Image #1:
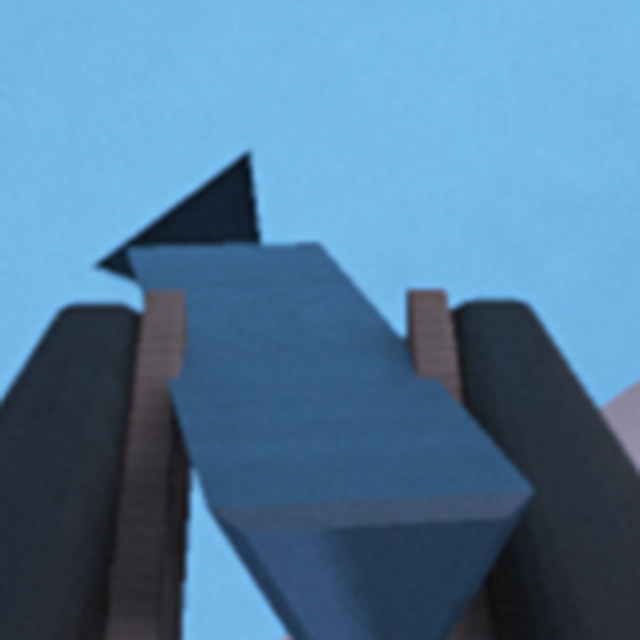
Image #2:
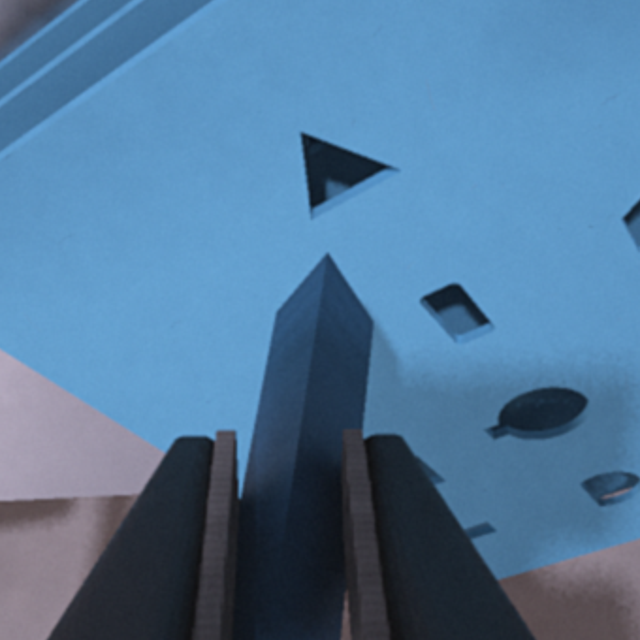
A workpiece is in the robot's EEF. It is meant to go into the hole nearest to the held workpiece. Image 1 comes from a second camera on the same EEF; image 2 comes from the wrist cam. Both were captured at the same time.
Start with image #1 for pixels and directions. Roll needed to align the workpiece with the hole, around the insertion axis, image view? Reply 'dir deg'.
ccw 36

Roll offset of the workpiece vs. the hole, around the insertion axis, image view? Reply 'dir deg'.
cw 36

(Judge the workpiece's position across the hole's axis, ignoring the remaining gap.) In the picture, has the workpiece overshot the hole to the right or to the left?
It has overshot to the right.

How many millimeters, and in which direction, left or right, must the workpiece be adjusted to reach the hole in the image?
2.5 mm, left

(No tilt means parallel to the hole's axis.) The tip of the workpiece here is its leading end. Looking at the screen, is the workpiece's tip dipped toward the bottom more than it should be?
No

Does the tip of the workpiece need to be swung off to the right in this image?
Yes.
